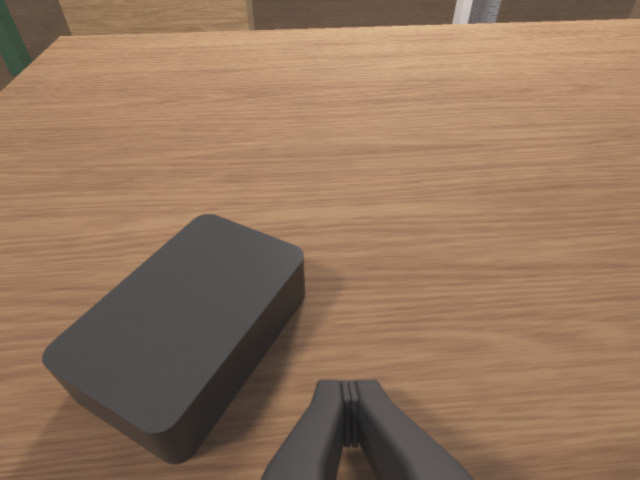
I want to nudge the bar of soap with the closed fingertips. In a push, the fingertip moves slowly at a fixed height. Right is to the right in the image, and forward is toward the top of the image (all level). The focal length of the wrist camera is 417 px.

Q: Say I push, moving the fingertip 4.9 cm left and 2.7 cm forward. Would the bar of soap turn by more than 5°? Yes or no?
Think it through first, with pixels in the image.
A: The push goes from (347, 401) to (220, 334).
In the image, it goes mostly left.
The center of mass is at (194, 318). Projected to the push's height, it's at (196, 324).
The push's line passes through the center of mass.
Pushing left, through the center of mass, slides it with almost no turn.
Answer: No

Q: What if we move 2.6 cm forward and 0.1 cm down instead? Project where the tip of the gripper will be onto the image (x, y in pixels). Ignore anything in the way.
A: (344, 336)

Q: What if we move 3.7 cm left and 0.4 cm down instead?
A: (243, 405)

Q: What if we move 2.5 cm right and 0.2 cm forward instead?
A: (419, 396)
